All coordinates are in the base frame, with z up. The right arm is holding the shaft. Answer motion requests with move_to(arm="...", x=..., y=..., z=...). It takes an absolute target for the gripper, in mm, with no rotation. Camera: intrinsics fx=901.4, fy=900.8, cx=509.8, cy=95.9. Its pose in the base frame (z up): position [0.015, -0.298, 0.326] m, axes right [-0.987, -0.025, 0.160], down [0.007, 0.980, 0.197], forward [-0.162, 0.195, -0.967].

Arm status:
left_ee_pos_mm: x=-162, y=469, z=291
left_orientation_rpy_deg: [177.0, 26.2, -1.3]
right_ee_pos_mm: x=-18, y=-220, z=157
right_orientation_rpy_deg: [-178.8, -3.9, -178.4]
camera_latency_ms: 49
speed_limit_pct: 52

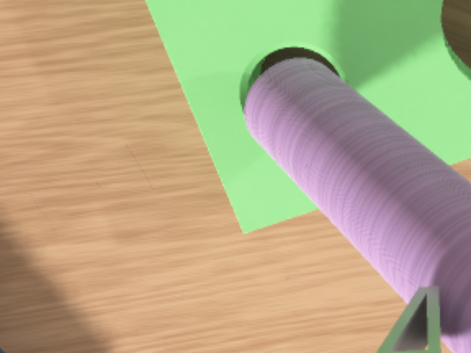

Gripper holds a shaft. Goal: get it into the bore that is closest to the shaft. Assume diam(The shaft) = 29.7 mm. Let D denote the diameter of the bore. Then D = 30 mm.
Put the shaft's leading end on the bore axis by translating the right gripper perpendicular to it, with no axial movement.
move_to(arm="right", x=-16, y=-219, z=157)
